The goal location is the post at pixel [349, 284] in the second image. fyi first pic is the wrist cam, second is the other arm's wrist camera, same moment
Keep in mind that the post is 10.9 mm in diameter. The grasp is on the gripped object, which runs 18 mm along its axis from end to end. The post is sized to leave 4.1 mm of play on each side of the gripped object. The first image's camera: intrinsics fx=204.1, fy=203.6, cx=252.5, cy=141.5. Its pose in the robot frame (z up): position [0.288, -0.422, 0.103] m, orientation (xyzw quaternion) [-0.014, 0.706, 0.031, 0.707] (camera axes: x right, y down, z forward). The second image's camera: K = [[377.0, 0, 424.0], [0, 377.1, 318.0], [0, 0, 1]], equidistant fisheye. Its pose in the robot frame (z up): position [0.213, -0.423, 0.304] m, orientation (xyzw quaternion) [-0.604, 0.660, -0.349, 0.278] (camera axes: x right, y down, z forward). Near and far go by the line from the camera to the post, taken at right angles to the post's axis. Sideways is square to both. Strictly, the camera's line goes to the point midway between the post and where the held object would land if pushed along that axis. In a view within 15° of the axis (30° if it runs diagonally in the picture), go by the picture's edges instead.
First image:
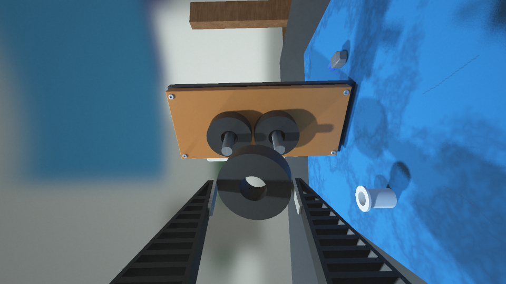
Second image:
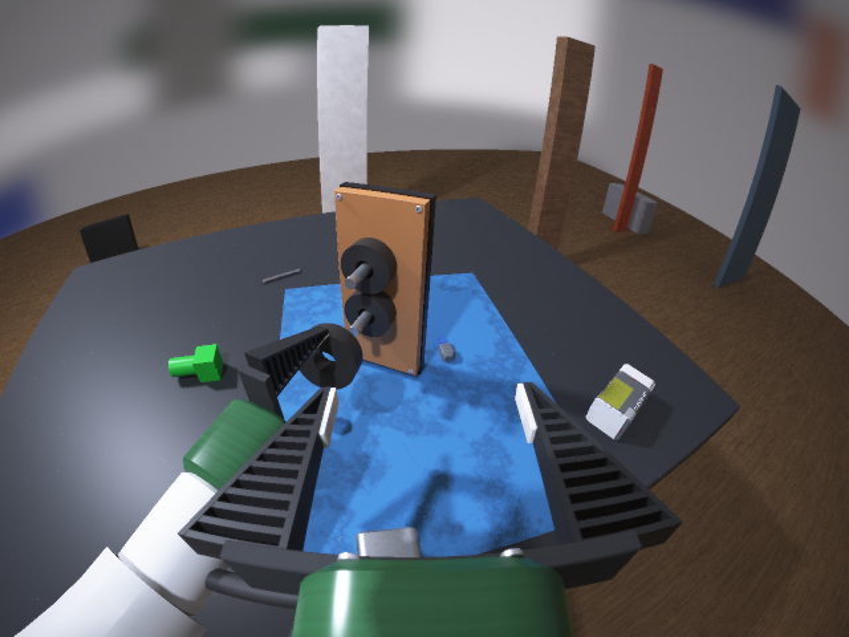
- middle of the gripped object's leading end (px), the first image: [257, 176]
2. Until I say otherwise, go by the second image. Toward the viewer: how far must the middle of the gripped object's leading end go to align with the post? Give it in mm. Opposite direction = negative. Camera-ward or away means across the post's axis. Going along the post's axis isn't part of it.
17
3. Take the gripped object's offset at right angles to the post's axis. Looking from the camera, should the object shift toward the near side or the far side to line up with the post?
Near side
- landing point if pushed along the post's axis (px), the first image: [255, 140]
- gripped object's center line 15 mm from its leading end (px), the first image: [253, 186]
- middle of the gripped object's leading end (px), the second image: [332, 351]
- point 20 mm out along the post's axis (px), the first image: [224, 163]
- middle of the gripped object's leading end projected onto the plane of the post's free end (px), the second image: [363, 314]
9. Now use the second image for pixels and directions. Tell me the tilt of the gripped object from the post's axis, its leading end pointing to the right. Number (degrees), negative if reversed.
-3
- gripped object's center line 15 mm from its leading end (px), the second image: [326, 360]
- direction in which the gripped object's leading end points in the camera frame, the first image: [0.18, -0.33, 0.93]
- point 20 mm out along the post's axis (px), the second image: [338, 295]
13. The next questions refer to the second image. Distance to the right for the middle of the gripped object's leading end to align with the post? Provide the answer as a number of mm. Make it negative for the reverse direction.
-27
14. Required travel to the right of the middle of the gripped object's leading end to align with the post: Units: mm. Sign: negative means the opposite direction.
-27
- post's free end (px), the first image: [226, 151]
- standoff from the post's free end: 54 mm
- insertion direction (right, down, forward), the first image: [-0.01, -0.50, 0.86]
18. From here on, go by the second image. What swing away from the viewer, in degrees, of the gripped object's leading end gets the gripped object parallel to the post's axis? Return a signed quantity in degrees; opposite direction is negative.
-15
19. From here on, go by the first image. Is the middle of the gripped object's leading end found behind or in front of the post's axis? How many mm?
in front, 15 mm
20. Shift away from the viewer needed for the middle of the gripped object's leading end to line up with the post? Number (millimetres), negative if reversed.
15
